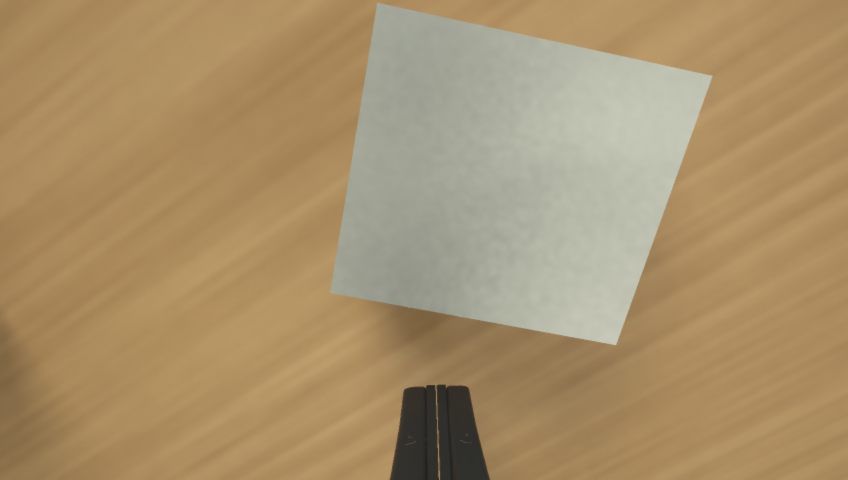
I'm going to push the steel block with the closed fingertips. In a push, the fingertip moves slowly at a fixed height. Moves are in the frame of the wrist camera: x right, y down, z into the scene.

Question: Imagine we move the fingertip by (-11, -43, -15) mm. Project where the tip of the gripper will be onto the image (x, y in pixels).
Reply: (369, 159)

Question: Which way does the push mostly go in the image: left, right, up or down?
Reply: up

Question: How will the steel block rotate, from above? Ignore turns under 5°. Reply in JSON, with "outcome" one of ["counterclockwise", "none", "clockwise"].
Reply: {"outcome": "clockwise"}
